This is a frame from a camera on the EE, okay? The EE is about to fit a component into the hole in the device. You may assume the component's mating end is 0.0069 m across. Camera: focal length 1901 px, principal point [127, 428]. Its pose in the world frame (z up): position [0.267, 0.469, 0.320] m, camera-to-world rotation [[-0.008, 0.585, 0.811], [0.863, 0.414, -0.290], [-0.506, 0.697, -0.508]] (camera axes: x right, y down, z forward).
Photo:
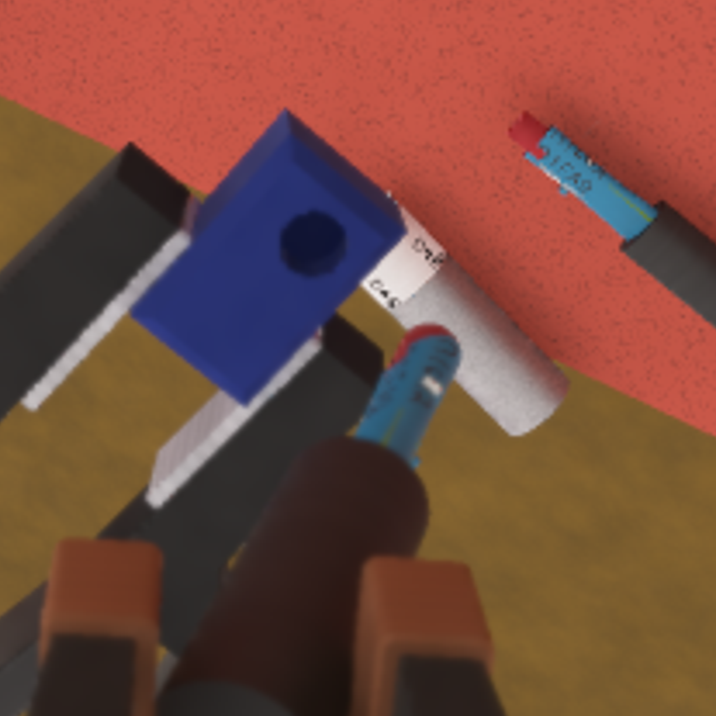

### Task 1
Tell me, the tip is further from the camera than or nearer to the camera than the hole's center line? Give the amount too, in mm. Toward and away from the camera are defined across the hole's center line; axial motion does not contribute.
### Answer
further, 13.7 mm
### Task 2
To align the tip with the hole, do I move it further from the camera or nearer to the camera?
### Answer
nearer
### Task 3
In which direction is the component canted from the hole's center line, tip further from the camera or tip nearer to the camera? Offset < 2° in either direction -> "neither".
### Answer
neither
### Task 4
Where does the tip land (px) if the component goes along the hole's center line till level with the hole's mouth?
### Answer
[424, 329]
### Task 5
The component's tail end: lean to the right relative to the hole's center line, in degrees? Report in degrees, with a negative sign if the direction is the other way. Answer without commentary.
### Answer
-18
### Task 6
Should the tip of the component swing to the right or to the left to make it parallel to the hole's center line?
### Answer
left
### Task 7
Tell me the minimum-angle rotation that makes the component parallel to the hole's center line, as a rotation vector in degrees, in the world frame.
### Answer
[-14, -10, -5]
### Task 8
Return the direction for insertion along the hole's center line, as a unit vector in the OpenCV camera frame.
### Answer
[0.04, -0.37, 0.93]
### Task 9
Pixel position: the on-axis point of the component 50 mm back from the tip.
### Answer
[323, 567]
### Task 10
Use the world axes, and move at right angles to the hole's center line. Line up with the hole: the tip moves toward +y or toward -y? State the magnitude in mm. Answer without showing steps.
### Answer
-y, 14.6 mm
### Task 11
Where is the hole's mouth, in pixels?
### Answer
[313, 244]
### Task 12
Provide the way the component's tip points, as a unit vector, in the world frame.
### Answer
[0.42, -0.14, -0.90]
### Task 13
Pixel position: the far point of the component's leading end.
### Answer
[438, 376]
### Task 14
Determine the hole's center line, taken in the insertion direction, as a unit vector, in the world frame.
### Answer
[0.54, -0.39, -0.75]
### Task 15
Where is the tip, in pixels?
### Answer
[431, 349]
